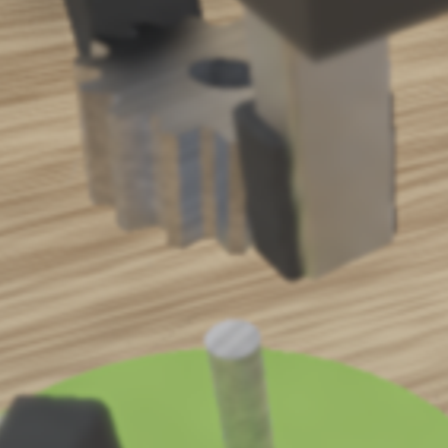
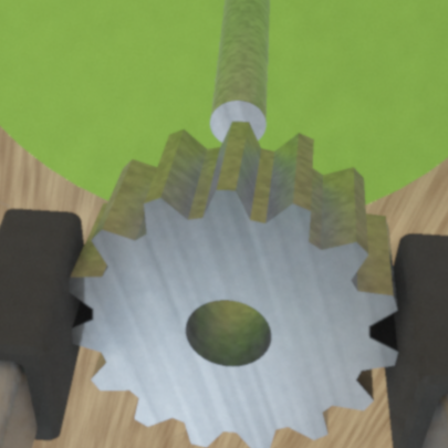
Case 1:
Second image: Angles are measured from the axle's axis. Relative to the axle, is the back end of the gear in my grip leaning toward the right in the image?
No
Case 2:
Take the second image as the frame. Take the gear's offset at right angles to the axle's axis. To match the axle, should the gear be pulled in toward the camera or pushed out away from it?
Pushed out
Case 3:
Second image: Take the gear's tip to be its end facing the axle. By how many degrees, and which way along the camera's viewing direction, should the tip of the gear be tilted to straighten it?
9° toward the camera
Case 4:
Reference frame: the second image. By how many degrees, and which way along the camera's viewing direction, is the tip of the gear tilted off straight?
9° away from the camera
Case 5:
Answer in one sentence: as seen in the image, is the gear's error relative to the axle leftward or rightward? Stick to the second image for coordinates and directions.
Its error is rightward.
